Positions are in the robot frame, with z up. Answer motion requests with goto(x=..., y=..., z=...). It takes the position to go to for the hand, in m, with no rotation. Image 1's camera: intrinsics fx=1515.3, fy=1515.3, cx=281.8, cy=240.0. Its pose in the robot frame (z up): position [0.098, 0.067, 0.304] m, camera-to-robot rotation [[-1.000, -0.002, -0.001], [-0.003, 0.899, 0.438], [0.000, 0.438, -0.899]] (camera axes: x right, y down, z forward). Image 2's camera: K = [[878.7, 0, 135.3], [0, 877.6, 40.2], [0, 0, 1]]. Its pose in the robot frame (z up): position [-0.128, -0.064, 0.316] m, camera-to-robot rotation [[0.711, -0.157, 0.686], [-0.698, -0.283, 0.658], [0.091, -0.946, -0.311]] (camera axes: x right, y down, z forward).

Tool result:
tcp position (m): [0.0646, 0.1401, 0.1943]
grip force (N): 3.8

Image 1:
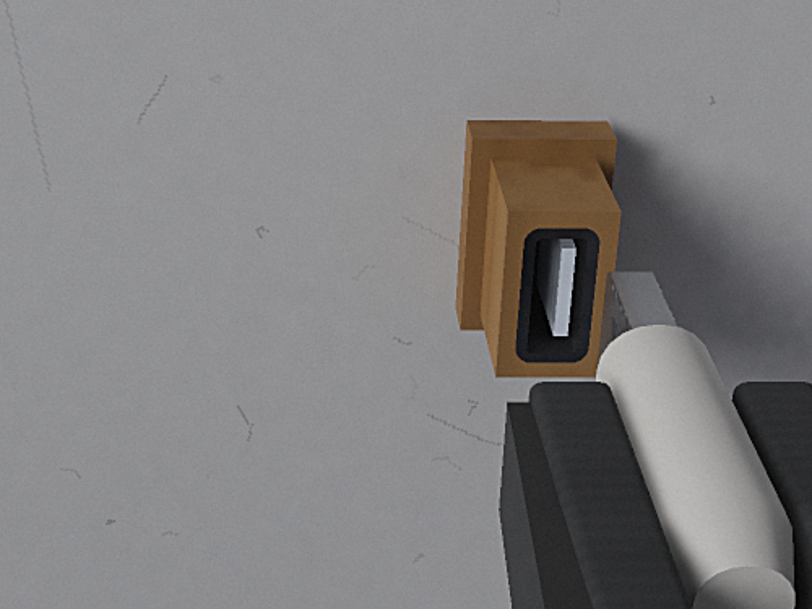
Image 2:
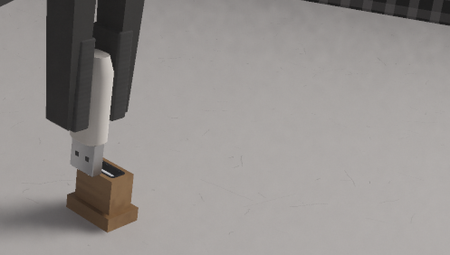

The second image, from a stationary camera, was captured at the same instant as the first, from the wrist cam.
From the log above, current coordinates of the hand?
[0.0646, 0.1401, 0.1943]
